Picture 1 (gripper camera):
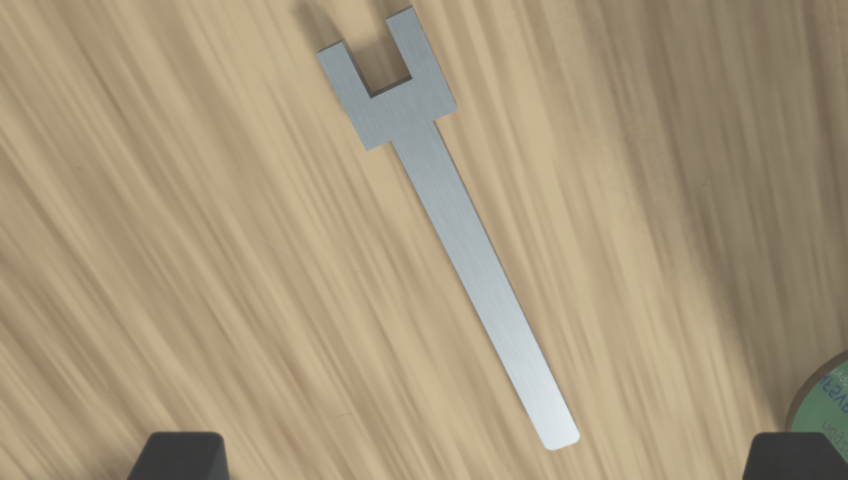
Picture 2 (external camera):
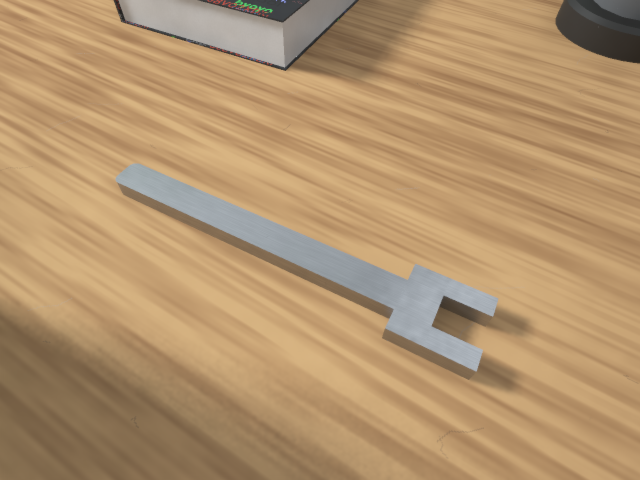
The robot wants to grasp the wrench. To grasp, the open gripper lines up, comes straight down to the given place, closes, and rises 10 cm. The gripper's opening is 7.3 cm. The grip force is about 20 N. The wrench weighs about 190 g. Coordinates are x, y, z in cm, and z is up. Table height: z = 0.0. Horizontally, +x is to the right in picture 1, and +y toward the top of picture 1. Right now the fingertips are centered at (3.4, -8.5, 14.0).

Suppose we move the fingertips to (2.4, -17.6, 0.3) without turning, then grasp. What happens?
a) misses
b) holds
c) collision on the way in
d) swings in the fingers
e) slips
c

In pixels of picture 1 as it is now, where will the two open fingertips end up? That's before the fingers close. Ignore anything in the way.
(322, 387) and (513, 387)

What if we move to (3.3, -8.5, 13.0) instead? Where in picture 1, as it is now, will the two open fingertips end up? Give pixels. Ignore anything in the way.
(237, 410) and (710, 411)

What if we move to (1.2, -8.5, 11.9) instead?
(127, 369) and (560, 370)
